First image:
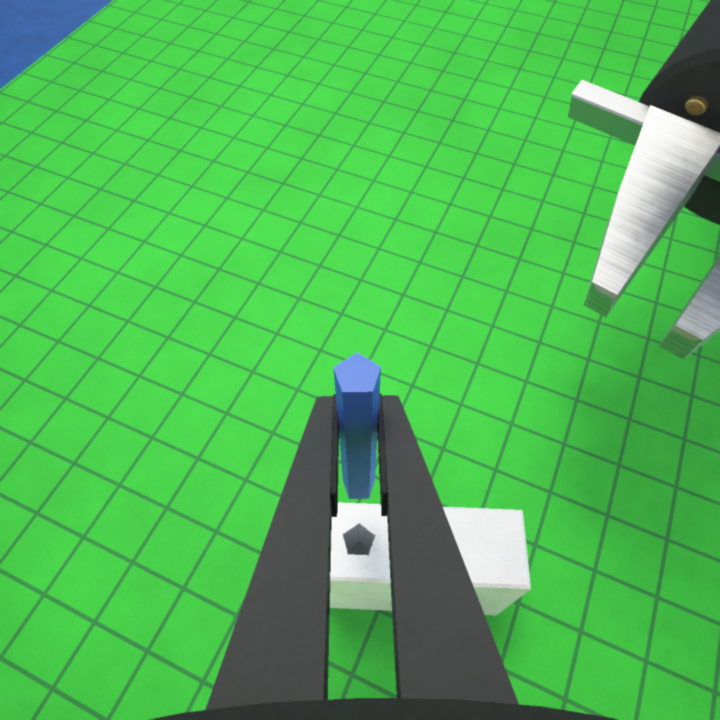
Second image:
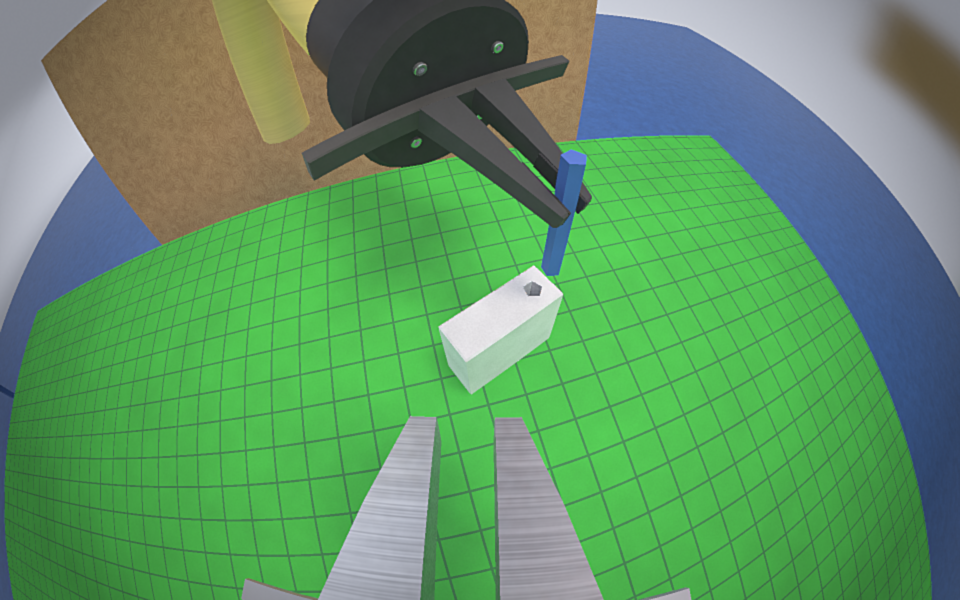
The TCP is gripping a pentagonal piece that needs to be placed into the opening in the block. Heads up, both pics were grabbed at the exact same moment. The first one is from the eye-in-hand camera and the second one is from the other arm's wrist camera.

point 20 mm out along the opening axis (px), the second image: (537, 262)
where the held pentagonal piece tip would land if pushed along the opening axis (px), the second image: (543, 299)
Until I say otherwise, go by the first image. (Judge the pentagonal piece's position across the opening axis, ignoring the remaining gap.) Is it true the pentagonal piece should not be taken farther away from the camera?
Yes
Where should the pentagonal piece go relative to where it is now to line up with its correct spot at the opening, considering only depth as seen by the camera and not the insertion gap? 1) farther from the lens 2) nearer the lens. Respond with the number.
2
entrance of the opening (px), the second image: (533, 288)
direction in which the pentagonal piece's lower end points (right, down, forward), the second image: [0.02, 0.54, 0.84]
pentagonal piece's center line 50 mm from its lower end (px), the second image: (572, 170)
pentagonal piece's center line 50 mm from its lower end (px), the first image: (357, 387)
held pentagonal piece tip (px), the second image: (551, 269)
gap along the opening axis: 23.3 mm
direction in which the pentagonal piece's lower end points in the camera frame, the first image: [0.00, 0.52, 0.85]
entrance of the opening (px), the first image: (358, 540)
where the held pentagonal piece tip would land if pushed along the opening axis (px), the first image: (359, 513)
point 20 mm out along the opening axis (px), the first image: (358, 519)
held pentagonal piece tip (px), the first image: (358, 485)
